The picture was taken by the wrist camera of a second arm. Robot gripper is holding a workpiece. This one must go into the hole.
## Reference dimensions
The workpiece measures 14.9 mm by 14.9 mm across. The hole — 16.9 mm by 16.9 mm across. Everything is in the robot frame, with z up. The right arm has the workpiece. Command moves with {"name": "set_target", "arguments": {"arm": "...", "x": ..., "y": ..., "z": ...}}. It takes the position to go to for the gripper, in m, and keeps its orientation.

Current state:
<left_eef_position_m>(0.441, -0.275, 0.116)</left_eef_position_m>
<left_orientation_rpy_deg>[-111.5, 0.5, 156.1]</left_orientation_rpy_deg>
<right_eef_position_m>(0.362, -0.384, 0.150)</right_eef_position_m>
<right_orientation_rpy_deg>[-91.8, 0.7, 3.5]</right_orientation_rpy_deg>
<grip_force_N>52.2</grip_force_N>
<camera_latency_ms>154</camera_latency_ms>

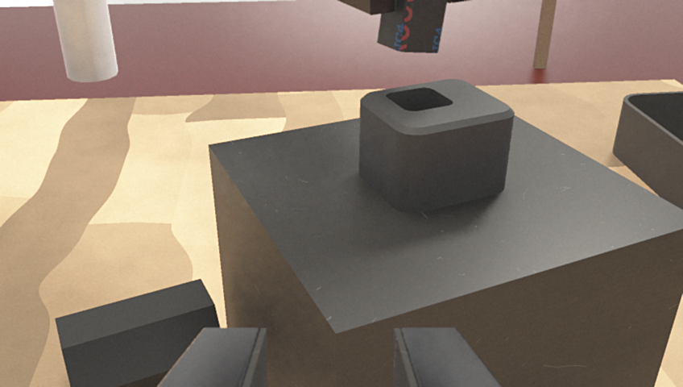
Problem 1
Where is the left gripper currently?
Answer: (0.441, -0.275, 0.116)

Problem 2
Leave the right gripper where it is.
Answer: {"name": "set_target", "arguments": {"arm": "right", "x": 0.362, "y": -0.384, "z": 0.150}}
